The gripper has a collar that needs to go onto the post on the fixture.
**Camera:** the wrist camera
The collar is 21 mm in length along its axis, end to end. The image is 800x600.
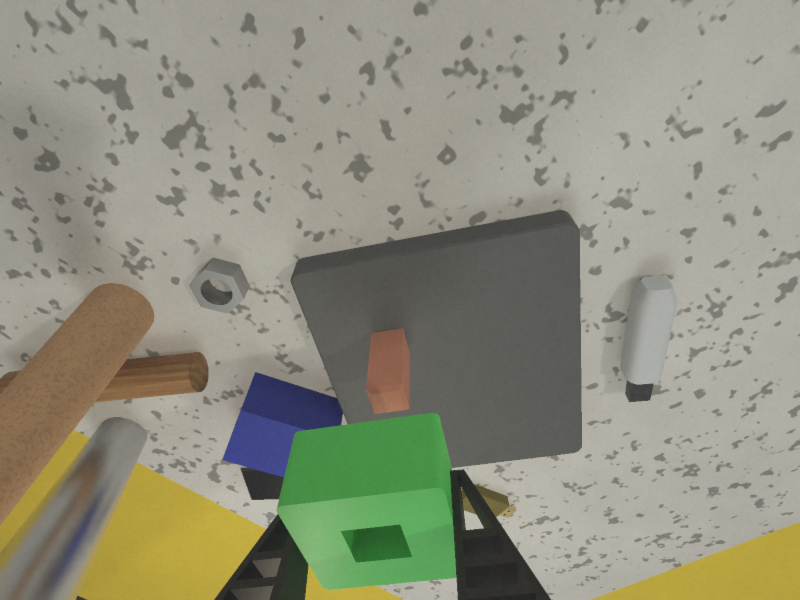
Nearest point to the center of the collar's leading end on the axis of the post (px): [385, 466]
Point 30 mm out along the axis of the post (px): [384, 487]
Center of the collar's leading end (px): [381, 468]
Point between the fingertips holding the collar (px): [380, 486]
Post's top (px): [388, 402]
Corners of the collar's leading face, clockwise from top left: [292, 431], [438, 411], [460, 500], [334, 515]
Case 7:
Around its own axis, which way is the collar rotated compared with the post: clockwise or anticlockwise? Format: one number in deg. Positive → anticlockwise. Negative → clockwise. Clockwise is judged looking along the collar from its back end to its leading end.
0
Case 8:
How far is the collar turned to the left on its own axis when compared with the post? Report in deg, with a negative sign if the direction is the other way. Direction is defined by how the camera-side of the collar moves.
0
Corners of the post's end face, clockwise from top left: [371, 394], [398, 390], [404, 409], [377, 413]
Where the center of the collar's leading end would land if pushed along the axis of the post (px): [384, 404]
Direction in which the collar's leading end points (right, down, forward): [0.01, -0.56, 0.83]
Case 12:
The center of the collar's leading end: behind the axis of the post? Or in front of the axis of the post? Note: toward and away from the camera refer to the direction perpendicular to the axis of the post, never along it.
Behind
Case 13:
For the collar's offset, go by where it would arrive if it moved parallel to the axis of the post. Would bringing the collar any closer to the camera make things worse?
No
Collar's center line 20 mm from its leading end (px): [377, 539]
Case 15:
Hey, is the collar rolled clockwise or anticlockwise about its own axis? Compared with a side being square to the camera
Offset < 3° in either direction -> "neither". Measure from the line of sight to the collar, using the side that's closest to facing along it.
Anticlockwise
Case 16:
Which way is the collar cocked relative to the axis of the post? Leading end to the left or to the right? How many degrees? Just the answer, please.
0°
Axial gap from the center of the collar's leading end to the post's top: 23.4 mm
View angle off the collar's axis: 53°
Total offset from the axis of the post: 1.3 mm
